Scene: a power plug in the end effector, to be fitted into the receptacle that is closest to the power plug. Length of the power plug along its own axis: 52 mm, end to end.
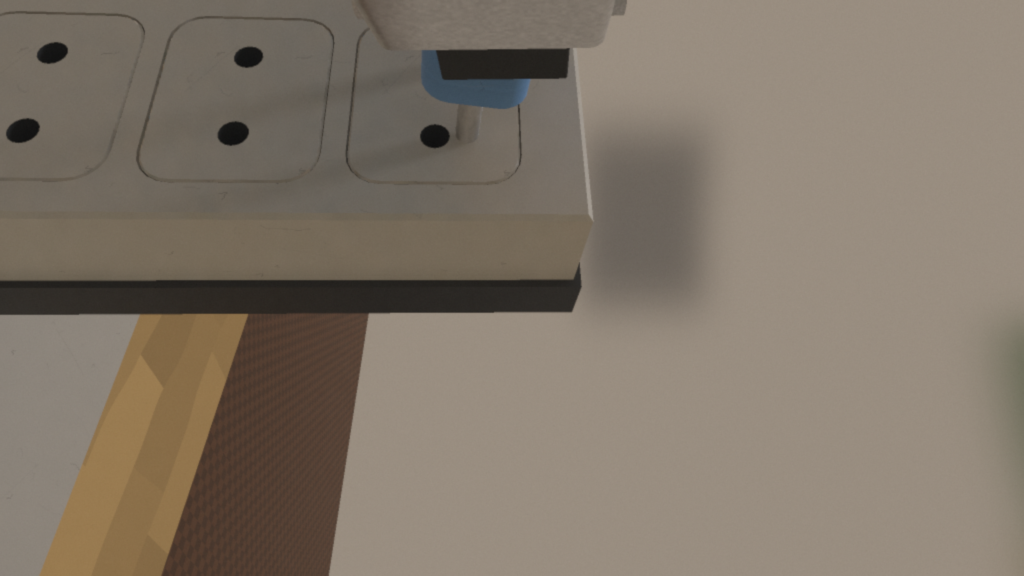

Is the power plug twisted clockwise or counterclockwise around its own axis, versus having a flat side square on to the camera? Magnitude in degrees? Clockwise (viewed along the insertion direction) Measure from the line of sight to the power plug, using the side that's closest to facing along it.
counterclockwise, 3°

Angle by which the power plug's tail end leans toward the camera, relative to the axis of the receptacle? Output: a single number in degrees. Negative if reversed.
1

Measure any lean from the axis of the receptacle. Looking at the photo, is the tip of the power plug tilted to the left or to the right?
To the left.

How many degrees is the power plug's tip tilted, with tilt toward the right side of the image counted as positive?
-6°

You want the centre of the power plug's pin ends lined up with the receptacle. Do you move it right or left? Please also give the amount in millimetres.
left, 6.4 mm

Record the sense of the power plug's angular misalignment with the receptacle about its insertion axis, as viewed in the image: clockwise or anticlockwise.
clockwise
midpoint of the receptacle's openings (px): (436, 97)
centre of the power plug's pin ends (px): (468, 96)
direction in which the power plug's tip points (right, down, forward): [-0.15, 0.40, 0.90]

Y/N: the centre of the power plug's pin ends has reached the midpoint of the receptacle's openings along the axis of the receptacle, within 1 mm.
yes
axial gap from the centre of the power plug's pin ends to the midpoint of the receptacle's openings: 0.5 mm
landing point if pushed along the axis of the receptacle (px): (468, 98)
